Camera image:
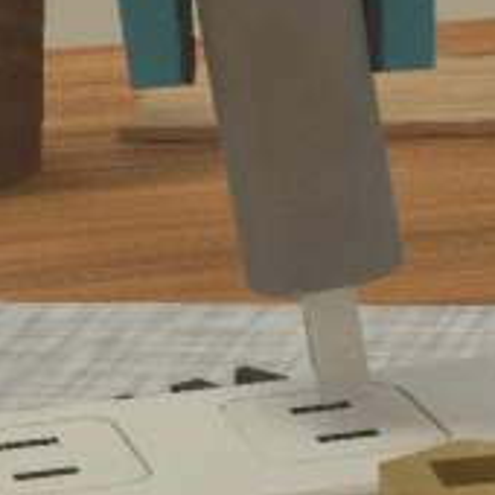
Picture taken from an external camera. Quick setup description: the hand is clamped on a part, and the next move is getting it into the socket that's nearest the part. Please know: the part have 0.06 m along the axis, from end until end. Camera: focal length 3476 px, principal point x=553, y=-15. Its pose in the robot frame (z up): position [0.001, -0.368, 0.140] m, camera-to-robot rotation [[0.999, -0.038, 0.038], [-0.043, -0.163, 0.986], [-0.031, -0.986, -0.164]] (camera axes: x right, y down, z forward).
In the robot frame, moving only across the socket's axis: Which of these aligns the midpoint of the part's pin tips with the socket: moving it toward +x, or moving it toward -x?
-x
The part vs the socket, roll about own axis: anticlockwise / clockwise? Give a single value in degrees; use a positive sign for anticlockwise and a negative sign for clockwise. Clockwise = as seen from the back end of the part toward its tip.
-10
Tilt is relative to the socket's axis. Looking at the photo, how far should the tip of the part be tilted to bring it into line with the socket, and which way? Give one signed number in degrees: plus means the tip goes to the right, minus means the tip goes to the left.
-7°
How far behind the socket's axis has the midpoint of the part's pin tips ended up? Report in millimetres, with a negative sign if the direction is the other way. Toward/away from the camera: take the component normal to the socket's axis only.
9.9
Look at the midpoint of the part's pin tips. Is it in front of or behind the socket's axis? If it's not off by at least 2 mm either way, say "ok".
behind
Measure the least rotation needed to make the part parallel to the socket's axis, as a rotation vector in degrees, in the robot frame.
[-2, 7, 0]
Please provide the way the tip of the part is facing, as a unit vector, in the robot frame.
[0.12, 0.03, -0.99]
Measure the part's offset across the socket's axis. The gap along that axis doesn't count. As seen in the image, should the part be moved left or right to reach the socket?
Left
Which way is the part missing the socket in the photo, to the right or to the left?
It's missing it to the right.
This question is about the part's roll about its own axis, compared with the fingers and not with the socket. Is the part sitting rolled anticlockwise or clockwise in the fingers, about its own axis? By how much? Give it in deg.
anticlockwise, 2°
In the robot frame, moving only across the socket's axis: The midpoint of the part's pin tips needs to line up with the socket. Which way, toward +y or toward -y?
-y
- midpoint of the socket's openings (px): x=333, y=421
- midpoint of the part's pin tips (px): x=342, y=385
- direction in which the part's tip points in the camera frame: [0.15, 0.97, 0.20]
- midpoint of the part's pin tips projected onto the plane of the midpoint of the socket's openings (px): x=343, y=398
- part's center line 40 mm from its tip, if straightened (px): x=329, y=66
